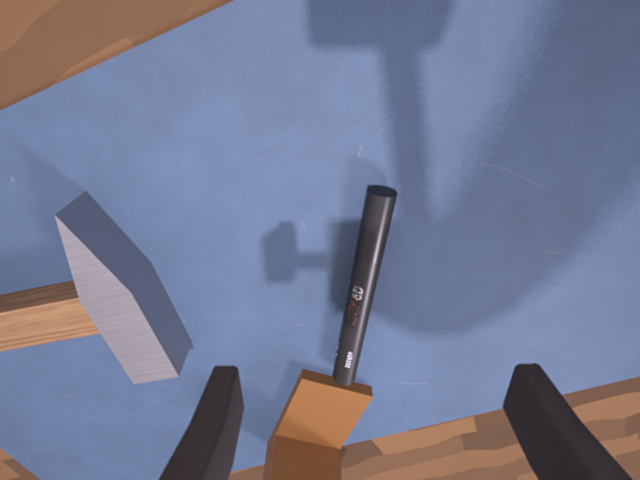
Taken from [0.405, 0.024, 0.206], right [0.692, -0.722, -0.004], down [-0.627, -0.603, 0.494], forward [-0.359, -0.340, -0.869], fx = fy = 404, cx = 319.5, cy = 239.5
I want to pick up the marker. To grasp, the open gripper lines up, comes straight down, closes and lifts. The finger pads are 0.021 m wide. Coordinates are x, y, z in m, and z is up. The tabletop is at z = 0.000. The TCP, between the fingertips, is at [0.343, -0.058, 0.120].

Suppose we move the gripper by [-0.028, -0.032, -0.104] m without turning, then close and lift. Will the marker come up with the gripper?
No

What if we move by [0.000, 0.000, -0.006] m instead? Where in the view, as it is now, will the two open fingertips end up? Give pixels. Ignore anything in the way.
[243, 373] and [499, 371]

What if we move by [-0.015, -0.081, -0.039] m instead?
[370, 419] and [544, 418]

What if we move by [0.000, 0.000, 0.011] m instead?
[234, 420] and [523, 419]

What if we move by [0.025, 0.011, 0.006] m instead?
[262, 341] and [576, 339]

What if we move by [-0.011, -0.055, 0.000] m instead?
[342, 476] and [568, 475]

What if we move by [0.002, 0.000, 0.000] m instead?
[246, 385] and [514, 383]

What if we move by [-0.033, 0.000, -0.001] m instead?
[181, 433] and [423, 431]

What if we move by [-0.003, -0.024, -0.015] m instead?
[294, 390] and [520, 389]
